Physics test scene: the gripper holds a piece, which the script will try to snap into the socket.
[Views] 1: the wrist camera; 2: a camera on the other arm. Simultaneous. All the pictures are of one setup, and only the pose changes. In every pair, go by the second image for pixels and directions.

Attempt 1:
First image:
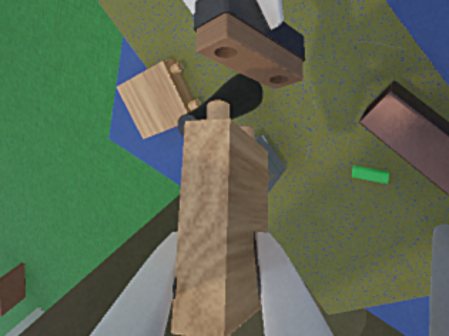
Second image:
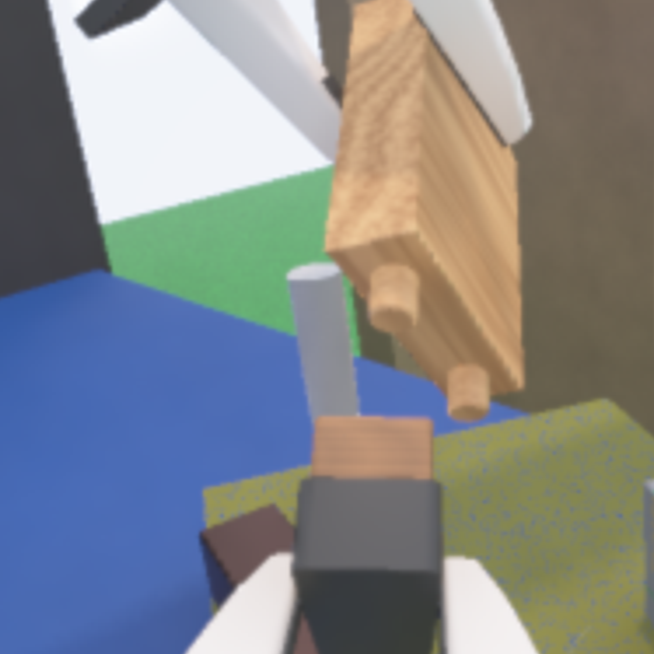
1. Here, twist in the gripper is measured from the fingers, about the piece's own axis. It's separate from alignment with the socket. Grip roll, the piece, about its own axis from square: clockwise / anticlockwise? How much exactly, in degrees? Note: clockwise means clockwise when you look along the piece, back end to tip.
18° anticlockwise

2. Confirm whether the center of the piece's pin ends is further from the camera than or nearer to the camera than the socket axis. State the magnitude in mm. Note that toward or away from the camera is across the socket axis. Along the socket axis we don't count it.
3 mm nearer

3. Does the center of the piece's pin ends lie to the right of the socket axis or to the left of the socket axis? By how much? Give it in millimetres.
10 mm right
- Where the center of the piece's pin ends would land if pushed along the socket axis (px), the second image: (432, 481)

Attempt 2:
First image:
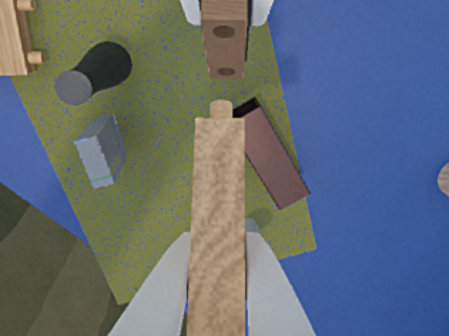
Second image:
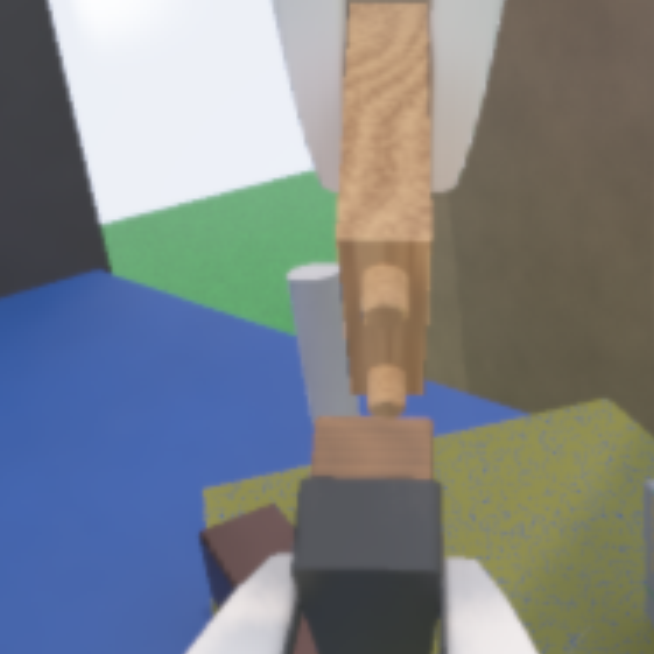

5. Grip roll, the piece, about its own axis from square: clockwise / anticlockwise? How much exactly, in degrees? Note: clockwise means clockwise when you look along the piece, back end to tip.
0°

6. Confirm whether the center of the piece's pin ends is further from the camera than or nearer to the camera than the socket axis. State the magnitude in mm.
6 mm further

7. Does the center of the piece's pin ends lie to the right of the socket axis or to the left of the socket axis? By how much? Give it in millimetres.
0 mm
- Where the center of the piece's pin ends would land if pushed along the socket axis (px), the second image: (379, 500)

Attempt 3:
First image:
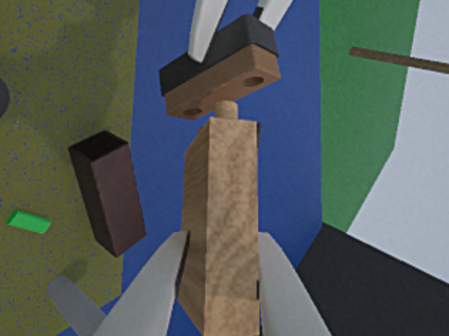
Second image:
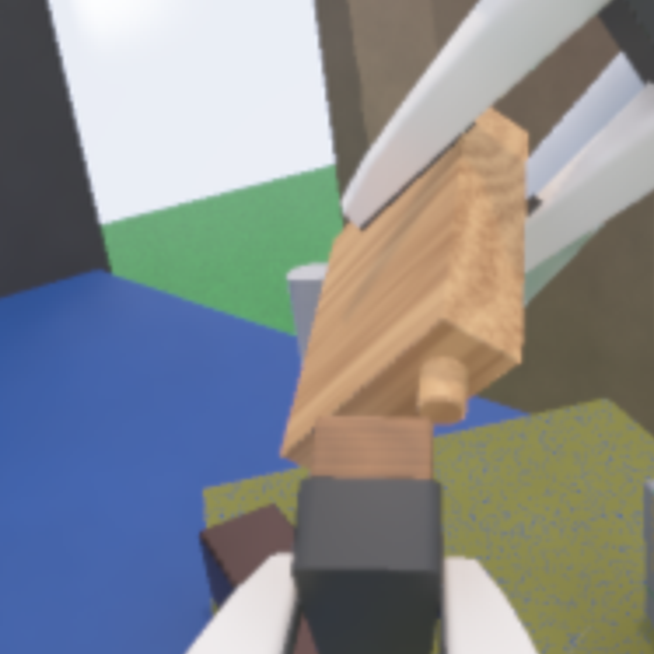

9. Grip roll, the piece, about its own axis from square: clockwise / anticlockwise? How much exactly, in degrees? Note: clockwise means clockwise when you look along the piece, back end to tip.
16° clockwise

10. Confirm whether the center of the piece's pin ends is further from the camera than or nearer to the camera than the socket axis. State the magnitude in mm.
4 mm further

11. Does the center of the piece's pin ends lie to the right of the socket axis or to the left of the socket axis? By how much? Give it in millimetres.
1 mm right
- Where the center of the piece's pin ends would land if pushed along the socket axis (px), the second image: (381, 495)

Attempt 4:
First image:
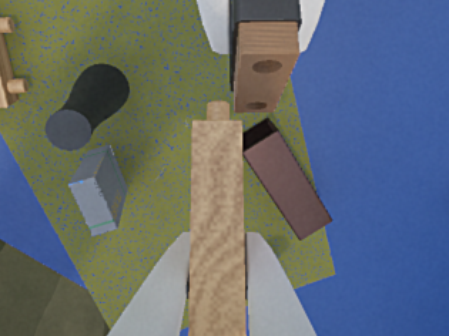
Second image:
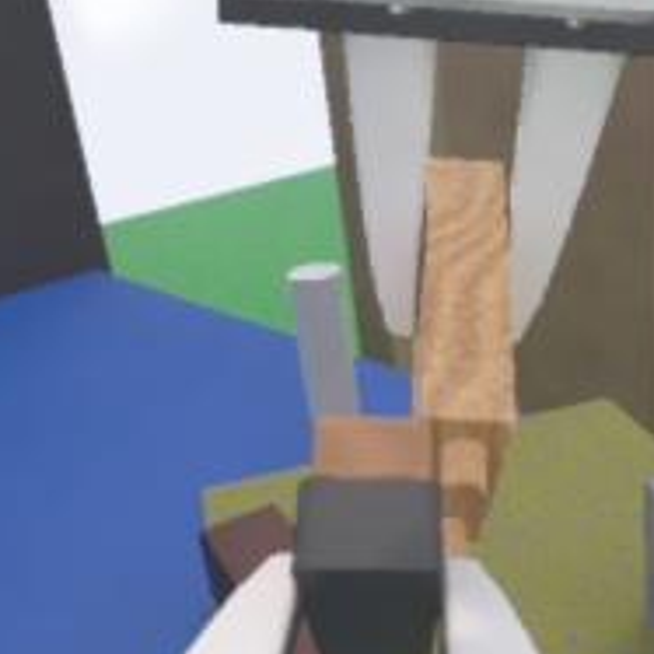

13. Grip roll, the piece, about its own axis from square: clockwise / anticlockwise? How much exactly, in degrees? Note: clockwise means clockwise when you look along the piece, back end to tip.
0°

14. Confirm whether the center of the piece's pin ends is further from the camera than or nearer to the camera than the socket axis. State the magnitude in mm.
27 mm further

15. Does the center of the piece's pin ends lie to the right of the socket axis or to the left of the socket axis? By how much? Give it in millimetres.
15 mm right
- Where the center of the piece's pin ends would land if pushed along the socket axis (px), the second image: (454, 539)

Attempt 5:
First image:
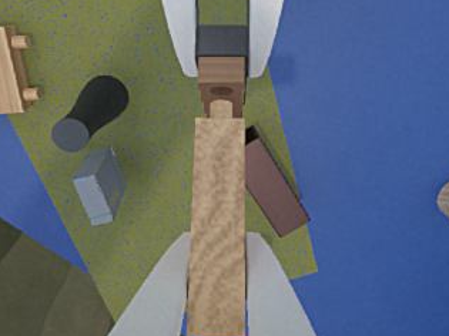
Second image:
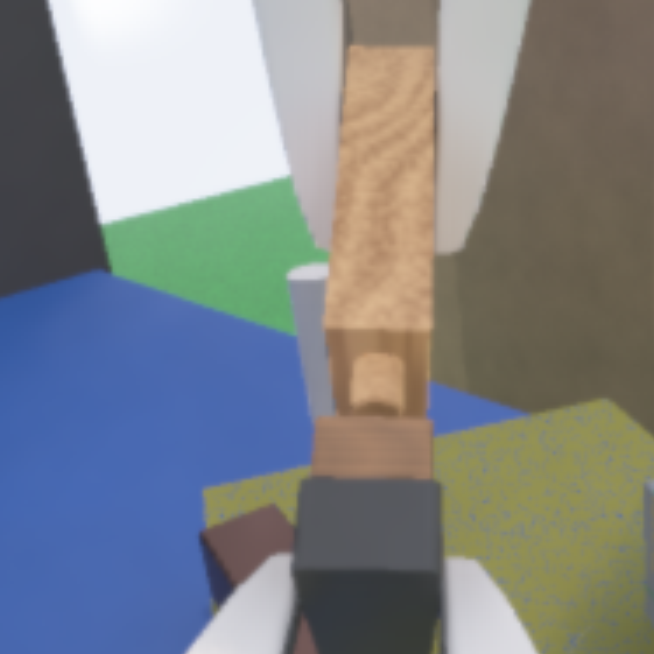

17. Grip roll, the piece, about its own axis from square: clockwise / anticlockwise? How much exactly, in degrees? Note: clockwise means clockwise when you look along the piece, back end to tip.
0°

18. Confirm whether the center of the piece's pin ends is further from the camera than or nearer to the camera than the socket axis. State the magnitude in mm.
0 mm

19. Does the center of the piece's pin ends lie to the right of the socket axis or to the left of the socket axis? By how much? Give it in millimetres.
0 mm
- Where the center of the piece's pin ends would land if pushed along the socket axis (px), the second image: (377, 486)
